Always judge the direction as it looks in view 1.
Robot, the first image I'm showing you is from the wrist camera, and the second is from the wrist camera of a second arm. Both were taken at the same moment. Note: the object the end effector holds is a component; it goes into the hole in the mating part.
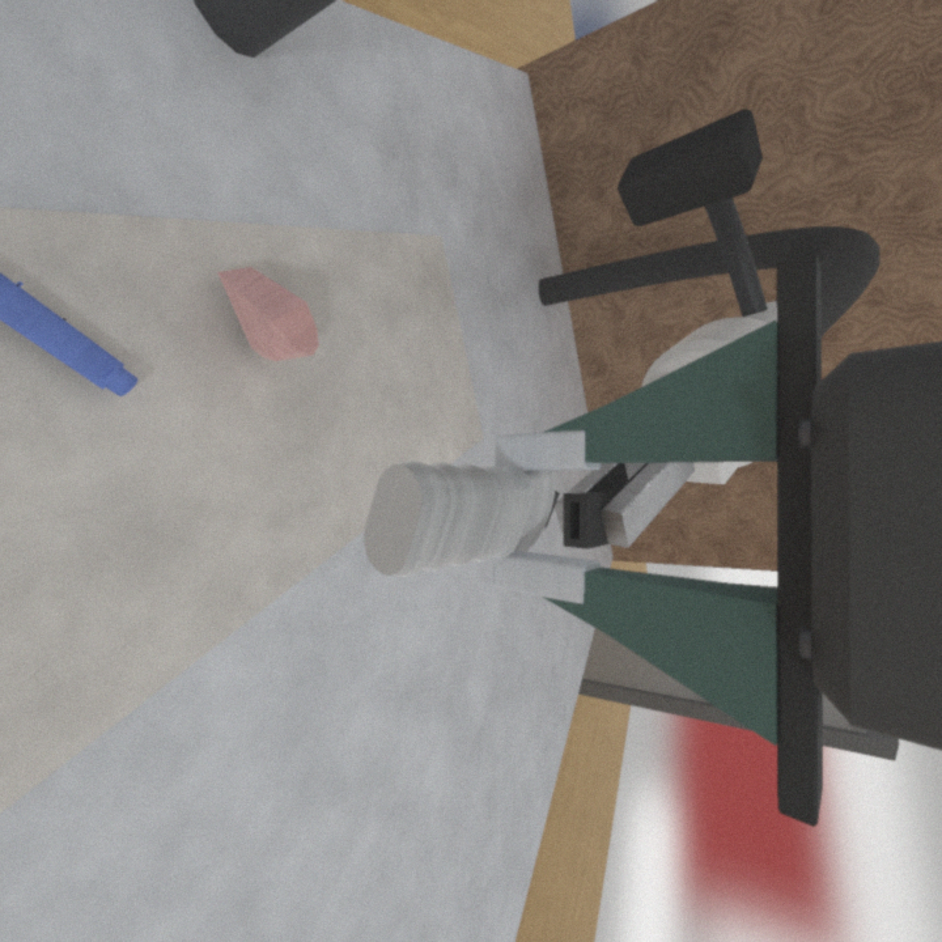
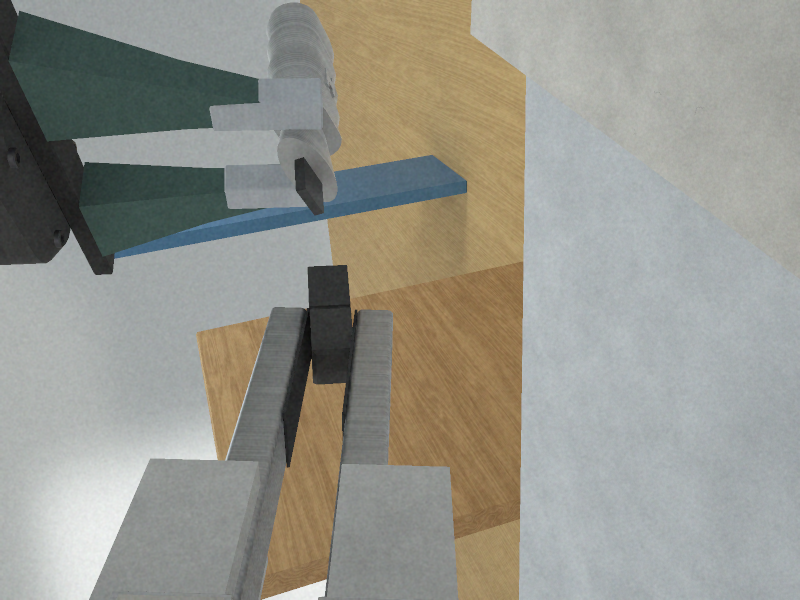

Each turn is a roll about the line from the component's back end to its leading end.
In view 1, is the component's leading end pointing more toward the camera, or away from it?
Away

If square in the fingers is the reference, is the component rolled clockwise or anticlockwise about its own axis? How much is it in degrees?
Clockwise, 23 deg
